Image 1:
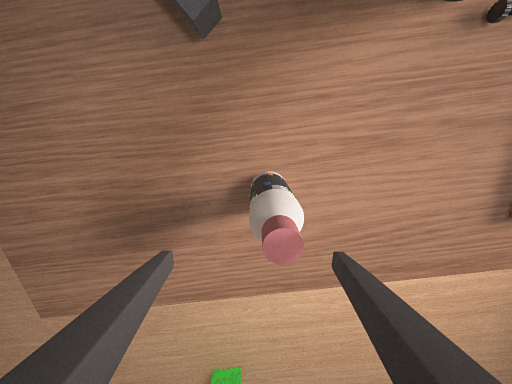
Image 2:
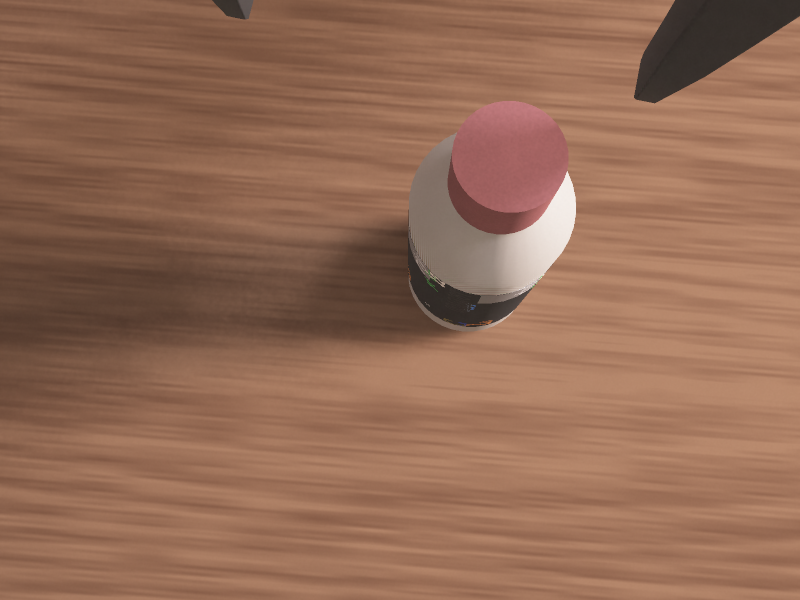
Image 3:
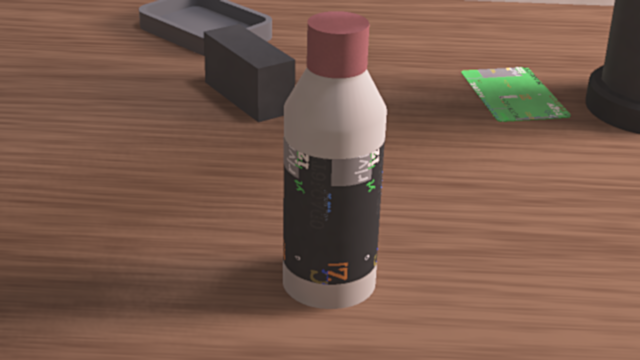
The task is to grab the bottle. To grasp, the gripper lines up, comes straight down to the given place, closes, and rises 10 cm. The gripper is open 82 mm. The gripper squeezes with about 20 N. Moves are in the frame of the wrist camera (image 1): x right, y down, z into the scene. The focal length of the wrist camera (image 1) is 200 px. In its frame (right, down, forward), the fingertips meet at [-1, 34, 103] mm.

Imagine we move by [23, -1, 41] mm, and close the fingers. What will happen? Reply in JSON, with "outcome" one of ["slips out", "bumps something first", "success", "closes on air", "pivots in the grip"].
{"outcome": "success"}

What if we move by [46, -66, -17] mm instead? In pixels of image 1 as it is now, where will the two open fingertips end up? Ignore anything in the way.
[264, 115] and [454, 117]

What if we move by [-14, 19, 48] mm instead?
[180, 261] and [289, 262]

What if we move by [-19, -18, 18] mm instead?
[154, 218] and [290, 219]

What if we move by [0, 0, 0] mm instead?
[174, 257] and [333, 258]

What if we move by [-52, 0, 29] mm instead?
[112, 242] and [237, 243]

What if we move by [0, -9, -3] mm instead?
[170, 241] and [334, 243]

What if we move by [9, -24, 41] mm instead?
[209, 205] and [323, 206]

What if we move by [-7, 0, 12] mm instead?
[169, 250] and [312, 251]
